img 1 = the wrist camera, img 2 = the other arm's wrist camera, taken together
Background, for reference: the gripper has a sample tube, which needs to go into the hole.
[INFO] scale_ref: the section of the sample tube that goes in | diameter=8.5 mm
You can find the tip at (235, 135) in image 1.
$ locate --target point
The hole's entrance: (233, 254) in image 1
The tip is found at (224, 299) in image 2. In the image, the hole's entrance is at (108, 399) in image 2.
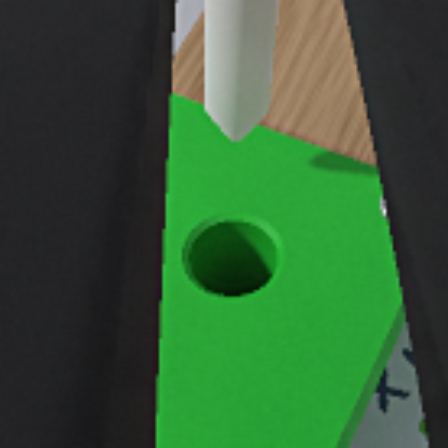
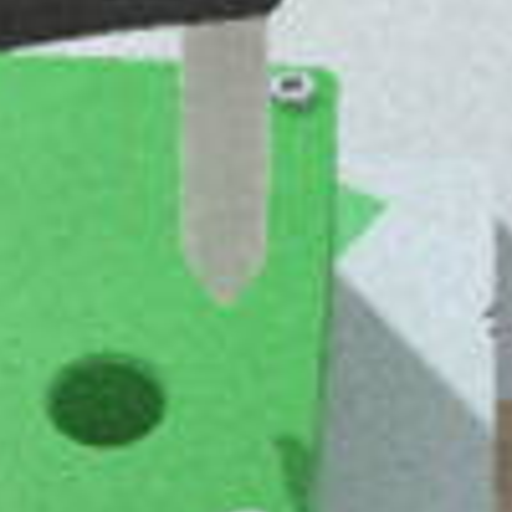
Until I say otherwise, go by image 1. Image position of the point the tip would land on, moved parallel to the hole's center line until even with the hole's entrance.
(236, 176)
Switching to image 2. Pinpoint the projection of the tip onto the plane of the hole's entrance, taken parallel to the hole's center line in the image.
(225, 369)
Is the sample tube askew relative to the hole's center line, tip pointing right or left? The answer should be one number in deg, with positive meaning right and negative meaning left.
-0.6
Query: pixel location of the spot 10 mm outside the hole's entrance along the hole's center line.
(104, 330)
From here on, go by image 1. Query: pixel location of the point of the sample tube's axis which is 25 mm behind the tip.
(240, 11)
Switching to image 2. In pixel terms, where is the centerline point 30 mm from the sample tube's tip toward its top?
(224, 82)
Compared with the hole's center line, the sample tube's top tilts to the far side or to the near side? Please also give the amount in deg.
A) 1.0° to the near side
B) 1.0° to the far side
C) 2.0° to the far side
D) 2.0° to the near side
D
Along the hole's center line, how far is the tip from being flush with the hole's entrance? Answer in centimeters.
1.03 cm
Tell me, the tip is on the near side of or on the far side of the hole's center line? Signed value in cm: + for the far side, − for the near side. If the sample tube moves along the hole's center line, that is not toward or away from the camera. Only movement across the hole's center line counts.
0.38
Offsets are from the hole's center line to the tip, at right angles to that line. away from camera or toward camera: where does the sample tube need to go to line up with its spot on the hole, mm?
toward camera, 3.8 mm
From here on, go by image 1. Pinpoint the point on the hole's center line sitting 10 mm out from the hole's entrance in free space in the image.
(232, 217)
